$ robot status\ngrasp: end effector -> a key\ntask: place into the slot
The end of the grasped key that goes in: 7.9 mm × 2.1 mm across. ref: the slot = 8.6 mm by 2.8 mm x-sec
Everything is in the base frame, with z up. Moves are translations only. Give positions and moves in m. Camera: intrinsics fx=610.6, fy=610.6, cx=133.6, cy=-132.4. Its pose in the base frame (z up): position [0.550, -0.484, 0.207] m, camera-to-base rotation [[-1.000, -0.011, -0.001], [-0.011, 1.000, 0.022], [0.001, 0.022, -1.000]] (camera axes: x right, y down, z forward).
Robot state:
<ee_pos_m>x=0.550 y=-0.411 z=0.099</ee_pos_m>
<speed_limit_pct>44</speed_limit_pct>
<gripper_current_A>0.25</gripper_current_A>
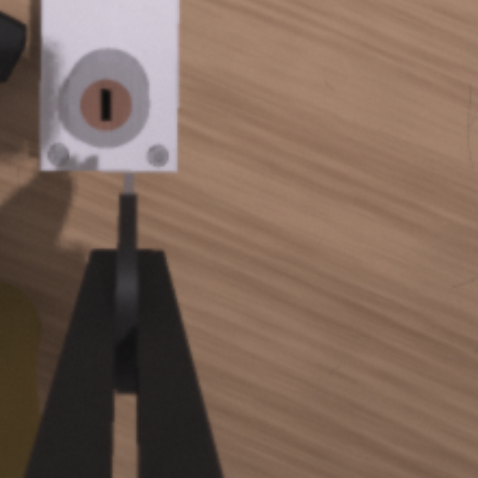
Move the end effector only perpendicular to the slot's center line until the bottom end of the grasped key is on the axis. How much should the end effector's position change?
x=0.006 y=-0.005 z=0.000
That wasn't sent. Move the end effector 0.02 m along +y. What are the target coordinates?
x=0.550 y=-0.391 z=0.099
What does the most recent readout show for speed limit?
44%
